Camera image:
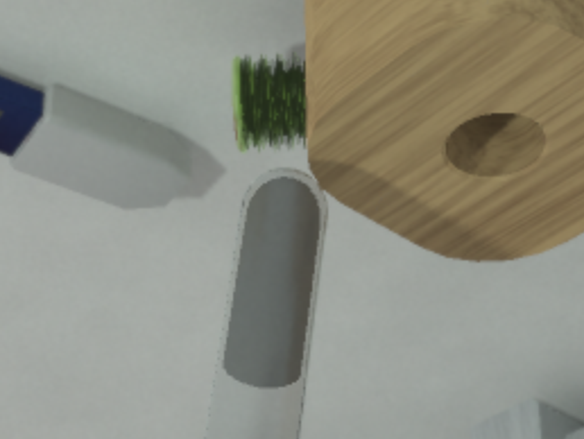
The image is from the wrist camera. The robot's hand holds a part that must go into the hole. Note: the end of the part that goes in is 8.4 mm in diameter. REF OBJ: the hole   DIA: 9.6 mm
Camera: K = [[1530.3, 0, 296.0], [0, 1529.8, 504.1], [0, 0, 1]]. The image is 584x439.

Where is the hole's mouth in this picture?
[495, 148]
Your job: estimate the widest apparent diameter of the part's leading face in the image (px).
40
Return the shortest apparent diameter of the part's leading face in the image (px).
24
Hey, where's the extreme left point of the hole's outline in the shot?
[445, 151]
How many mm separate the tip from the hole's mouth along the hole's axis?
1.7 mm
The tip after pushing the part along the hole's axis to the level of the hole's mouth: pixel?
[289, 163]
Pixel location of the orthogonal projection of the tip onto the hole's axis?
[496, 162]
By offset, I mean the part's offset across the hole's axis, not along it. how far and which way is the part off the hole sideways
20.0 mm left
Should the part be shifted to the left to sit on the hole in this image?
No
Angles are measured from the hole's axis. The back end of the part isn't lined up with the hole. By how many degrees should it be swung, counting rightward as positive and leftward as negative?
+7°
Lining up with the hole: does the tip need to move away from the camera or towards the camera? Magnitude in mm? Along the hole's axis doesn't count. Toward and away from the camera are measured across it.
0.3 mm towards
